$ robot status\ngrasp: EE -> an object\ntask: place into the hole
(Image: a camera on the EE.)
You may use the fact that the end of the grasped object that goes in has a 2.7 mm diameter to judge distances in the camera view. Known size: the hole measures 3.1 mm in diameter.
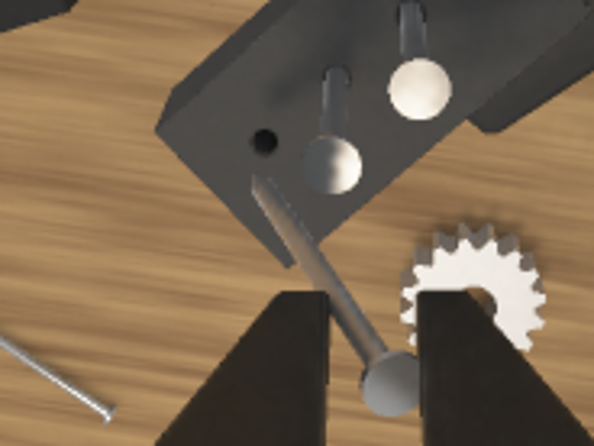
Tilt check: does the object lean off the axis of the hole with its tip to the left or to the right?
Left
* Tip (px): x=254, y=174
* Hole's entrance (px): x=264, y=142
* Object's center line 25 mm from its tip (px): x=311, y=260
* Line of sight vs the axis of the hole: 17°
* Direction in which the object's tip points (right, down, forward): [-0.28, -0.43, 0.86]
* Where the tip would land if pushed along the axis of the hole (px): x=261, y=141
